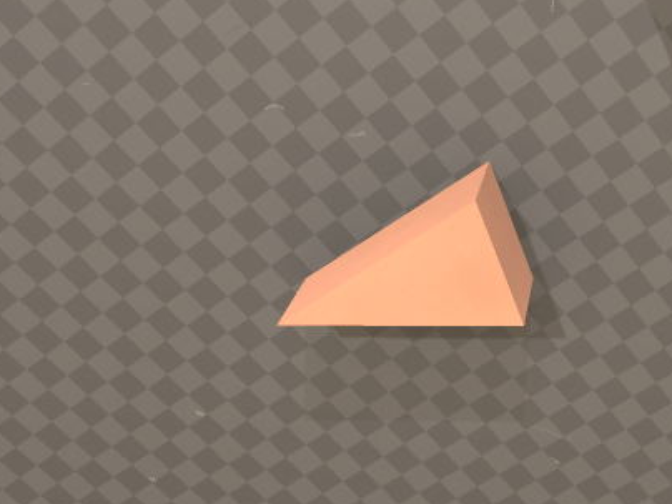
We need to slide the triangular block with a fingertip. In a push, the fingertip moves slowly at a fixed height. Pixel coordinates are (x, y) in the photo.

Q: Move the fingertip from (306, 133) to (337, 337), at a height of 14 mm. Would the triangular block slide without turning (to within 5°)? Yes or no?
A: No
